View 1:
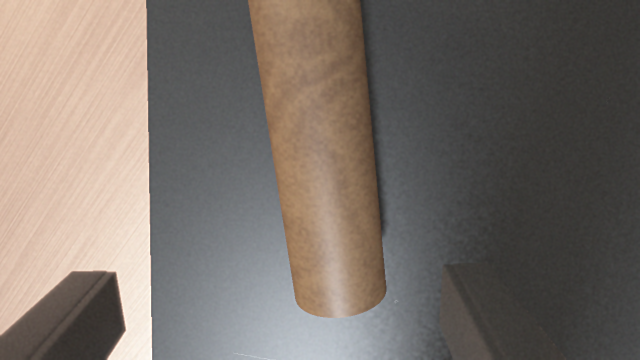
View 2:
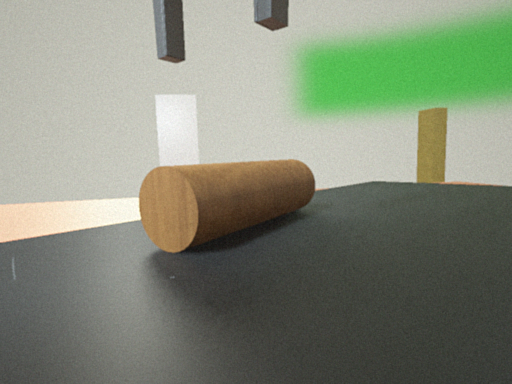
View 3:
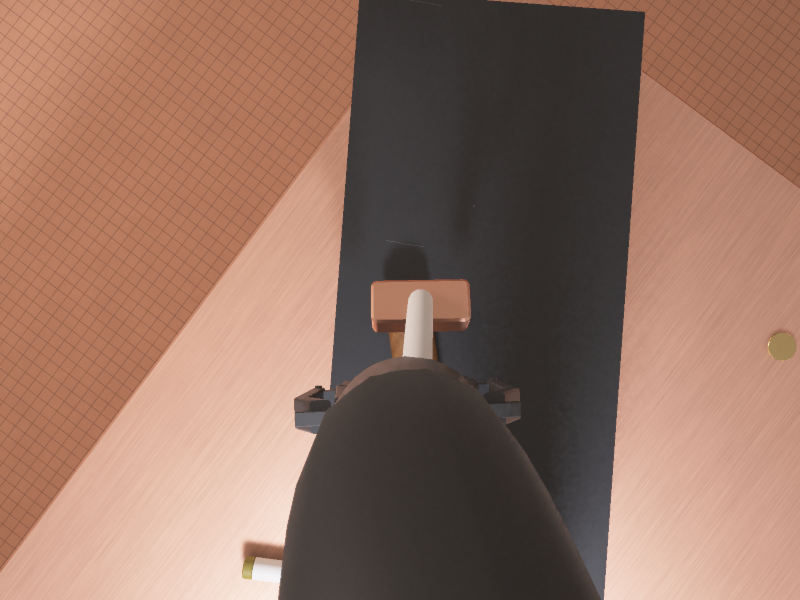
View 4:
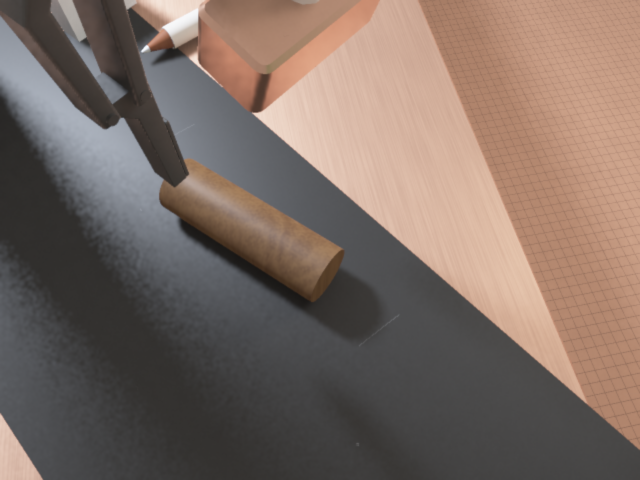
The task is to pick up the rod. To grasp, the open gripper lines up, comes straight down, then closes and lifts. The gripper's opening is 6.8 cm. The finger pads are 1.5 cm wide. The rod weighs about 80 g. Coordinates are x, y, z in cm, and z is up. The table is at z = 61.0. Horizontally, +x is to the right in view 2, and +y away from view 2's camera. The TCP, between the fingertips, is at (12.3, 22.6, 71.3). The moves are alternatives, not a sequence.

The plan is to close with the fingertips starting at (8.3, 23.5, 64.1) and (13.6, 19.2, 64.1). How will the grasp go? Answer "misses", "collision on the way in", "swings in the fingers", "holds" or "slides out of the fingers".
slides out of the fingers

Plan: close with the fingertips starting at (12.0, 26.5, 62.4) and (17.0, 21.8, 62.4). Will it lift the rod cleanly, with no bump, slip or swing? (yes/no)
yes

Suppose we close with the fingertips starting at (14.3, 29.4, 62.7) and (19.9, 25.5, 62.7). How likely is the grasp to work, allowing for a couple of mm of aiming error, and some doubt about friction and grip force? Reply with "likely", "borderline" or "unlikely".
likely

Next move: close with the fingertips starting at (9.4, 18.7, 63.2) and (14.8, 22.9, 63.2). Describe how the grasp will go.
A finger hits the rod on the way in.

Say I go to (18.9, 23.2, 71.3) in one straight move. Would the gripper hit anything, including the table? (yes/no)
no

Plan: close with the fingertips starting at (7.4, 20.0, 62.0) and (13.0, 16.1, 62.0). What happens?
It's held firmly, and lifts cleanly.

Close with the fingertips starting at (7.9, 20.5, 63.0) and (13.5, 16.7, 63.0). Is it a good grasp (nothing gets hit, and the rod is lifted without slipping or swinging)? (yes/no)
yes

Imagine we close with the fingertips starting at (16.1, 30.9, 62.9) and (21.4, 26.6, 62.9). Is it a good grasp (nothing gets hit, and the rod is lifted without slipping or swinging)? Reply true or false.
false

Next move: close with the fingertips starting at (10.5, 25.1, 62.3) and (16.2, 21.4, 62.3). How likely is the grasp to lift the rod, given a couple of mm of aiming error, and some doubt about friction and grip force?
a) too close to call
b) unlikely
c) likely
c

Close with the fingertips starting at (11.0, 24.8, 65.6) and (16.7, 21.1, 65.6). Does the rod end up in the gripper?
No
